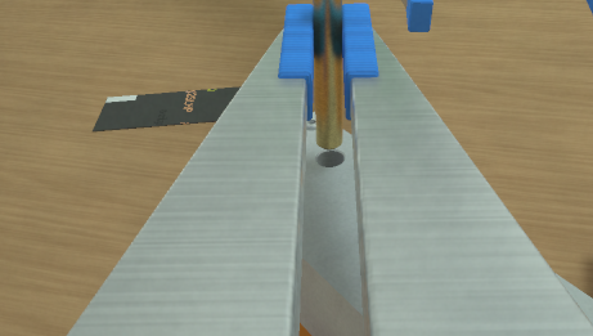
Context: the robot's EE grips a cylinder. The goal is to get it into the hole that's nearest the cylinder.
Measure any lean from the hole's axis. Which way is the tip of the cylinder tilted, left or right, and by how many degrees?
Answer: Left, 3 degrees

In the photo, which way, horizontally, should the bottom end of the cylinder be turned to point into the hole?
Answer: Right

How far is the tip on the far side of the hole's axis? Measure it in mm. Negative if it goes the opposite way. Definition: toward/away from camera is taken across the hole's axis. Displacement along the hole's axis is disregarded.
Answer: -1.6

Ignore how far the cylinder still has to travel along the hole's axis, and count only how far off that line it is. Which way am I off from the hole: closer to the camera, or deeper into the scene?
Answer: Closer to the camera.

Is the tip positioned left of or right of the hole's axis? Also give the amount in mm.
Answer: 0.0 mm

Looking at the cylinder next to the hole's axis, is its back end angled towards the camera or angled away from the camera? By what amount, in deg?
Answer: 0 degrees
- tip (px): x=329, y=143
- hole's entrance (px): x=330, y=157
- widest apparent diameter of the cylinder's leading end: 20 px
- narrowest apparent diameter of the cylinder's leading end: 12 px
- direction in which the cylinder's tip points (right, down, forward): [0.01, 0.88, 0.47]

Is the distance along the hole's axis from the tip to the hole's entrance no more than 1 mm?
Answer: no
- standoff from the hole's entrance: 5.6 mm
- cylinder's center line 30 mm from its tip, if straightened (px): x=320, y=39
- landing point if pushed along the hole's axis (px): x=330, y=161
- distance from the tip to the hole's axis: 1.6 mm
